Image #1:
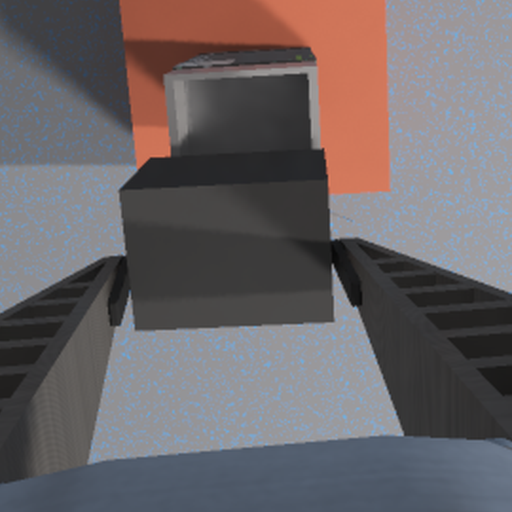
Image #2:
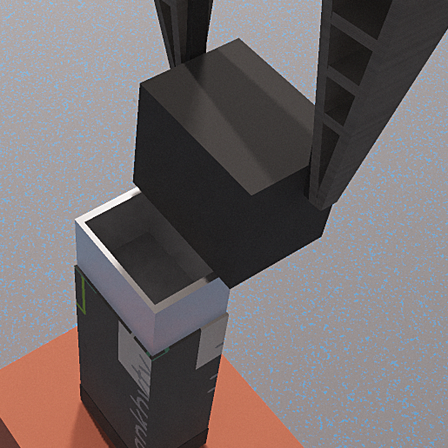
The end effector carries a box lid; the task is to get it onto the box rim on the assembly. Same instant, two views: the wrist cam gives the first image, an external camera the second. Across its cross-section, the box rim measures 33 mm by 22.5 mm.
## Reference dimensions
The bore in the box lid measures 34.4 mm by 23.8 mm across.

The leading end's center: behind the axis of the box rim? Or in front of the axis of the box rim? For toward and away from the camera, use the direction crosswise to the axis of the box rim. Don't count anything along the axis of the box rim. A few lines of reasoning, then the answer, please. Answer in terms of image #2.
Leading end at [225, 209], box rim at [152, 243]
Gap along the axis ≈ 0.8 mm
Pushed straight on, it lands at [224, 211]
Its miss has a component of 38.8 px away from the viewer
Scale that way ≈ 3.25 px/mm
Offset = 38.8 / 3.25 = 11.9 mm
Final answer: behind
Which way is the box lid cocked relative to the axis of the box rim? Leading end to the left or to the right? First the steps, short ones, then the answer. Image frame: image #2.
Leading end at [225, 209]
30 mm back along its center line: [242, 121]
If it were straight, that would be at [238, 120]
The difference has a component of 3.9 px to the right
At about 4.68 px/mm, that's 3.9 / 4.68 = 0.8 mm
Its tail end leans asin(0.8 / 30) = 2° that way, so its leading end points to the left
Final answer: left
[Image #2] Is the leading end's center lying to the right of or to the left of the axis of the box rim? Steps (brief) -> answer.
Leading end at [225, 209], box rim at [152, 243]
Gap along the axis ≈ 0.8 mm
Pushed straight on, it lands at [224, 211]
Its miss has a component of 68.2 px to the right
Scale that way ≈ 4.2 px/mm
Offset = 68.2 / 4.2 = 16.2 mm
Final answer: right
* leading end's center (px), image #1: [241, 214]
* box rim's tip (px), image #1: [243, 123]
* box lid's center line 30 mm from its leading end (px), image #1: [230, 253]
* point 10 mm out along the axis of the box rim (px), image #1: [241, 129]
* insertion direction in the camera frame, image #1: [0.01, -0.27, 0.96]
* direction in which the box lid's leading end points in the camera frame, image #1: [0.03, -0.29, 0.96]
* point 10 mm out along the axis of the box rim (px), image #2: [154, 216]
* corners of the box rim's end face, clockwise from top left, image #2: [74, 219], [150, 180], [234, 268], [155, 314]
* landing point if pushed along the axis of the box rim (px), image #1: [241, 213]
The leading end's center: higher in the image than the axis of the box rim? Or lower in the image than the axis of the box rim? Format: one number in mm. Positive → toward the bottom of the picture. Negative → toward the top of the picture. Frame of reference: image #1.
20.1
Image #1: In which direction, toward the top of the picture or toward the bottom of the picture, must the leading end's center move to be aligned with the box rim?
up
